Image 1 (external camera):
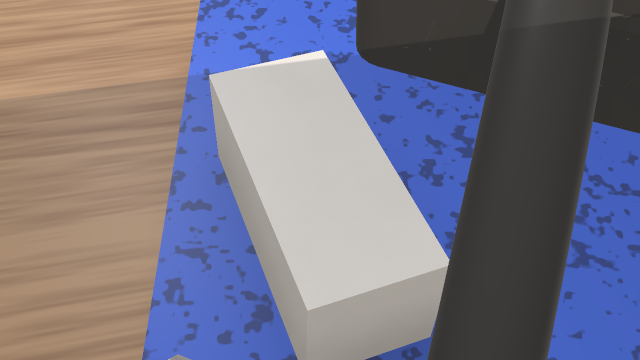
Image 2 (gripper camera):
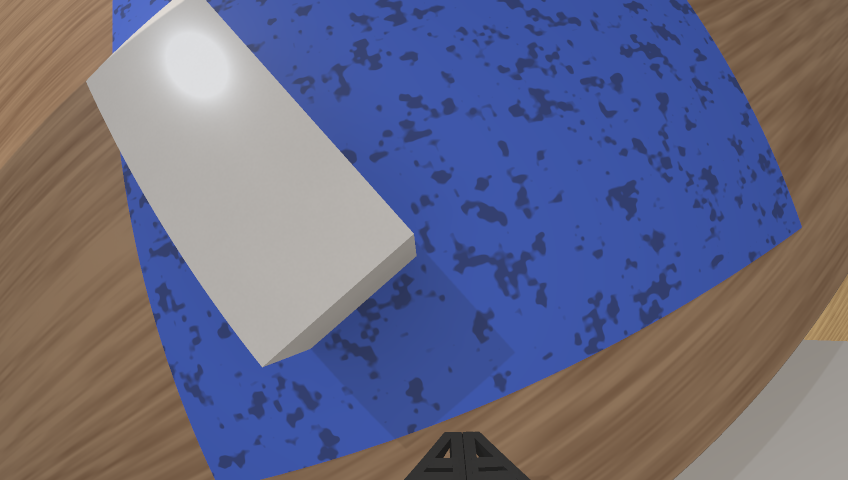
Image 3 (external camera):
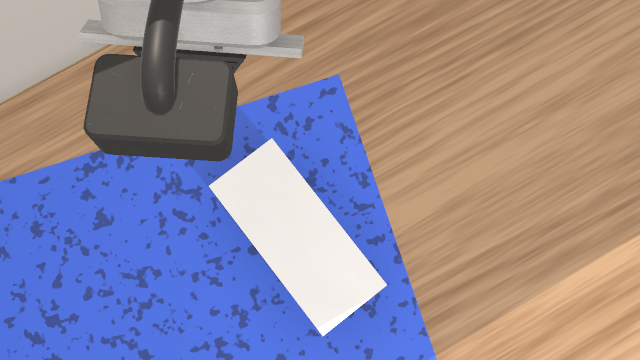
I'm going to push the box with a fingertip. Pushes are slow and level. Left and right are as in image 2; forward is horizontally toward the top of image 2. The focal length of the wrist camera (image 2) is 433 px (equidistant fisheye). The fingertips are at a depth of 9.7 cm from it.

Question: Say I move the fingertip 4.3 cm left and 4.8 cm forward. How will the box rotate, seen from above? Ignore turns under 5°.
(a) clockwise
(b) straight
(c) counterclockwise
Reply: b

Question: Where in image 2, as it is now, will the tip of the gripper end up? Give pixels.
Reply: (288, 238)
